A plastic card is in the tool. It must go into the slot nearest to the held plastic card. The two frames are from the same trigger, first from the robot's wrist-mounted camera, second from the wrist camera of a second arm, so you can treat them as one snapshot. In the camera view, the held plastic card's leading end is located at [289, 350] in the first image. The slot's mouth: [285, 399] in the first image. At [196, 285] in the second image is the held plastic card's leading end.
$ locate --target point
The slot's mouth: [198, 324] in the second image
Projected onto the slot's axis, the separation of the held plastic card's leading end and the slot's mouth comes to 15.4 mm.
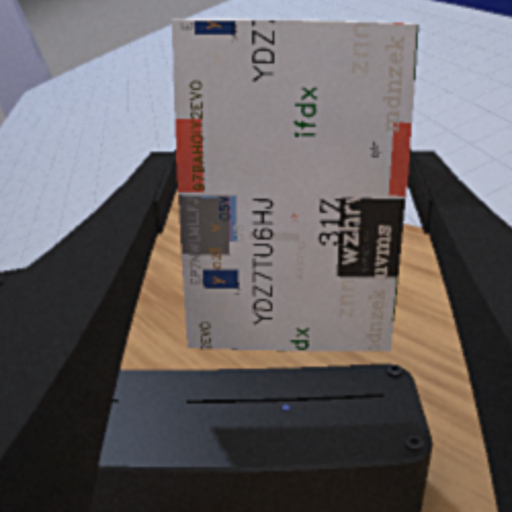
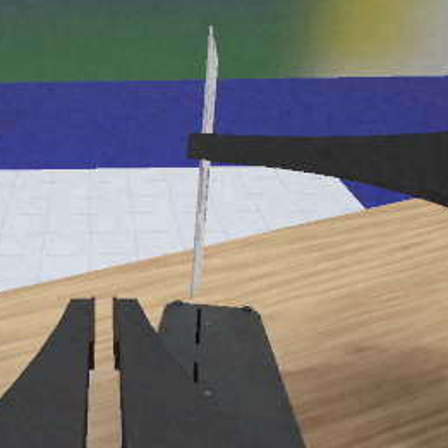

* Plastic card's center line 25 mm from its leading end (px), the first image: [290, 268]
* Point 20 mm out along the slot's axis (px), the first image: [284, 341]
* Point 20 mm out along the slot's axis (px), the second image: [203, 274]
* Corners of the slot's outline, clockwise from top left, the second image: [197, 309], [201, 309], [199, 344], [195, 343]
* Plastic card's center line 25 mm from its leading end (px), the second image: [201, 220]
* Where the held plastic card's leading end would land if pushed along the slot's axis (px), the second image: [192, 323]
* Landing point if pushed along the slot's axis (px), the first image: [289, 394]
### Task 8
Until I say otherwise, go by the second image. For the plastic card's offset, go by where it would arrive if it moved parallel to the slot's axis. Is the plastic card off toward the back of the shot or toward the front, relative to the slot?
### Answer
Toward the back
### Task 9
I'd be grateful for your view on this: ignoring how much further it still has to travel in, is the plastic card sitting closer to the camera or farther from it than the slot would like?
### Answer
farther
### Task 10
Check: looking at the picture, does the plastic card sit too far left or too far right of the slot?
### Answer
Too far left
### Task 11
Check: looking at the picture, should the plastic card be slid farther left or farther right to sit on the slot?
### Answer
Farther right
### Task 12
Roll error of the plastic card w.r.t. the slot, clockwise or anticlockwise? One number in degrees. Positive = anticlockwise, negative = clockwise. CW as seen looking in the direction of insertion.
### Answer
-3
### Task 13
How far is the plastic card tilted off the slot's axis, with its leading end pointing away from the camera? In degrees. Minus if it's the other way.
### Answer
-1
